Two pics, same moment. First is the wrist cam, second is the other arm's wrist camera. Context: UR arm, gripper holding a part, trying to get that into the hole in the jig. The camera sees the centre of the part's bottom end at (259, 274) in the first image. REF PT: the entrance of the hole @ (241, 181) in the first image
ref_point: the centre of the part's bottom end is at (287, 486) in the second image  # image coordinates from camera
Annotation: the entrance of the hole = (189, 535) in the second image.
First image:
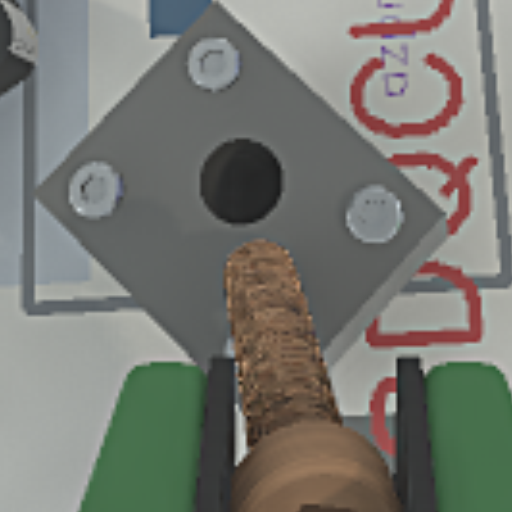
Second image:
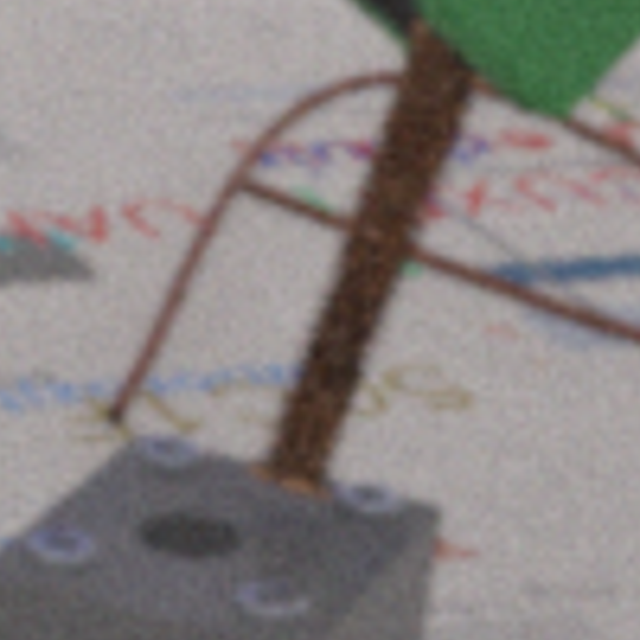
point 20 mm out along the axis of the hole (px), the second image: (213, 320)

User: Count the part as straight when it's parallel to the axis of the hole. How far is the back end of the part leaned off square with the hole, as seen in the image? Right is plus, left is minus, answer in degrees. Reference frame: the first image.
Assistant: 13°

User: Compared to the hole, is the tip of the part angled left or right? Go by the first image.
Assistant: Left.
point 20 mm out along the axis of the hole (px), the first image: (208, 164)

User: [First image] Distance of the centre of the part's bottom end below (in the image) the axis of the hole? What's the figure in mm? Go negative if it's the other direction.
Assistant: 10.1

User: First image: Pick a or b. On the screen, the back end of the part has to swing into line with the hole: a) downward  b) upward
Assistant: b

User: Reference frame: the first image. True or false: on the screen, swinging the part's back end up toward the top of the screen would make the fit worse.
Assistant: False
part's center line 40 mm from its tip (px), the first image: (301, 463)
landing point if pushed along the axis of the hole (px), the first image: (263, 274)
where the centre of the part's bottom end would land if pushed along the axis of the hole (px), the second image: (283, 515)
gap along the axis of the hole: 2.8 mm
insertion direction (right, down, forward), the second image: [-0.05, 0.87, 0.50]

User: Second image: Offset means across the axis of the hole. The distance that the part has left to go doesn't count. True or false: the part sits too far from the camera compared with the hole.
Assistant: True

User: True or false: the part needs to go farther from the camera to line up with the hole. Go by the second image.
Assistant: False

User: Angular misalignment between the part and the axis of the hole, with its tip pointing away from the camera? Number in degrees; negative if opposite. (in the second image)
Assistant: -21

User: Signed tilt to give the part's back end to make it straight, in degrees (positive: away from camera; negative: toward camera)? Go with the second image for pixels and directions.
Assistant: -21°

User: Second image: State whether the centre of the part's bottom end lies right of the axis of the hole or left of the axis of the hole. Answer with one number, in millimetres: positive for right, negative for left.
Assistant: 8.1
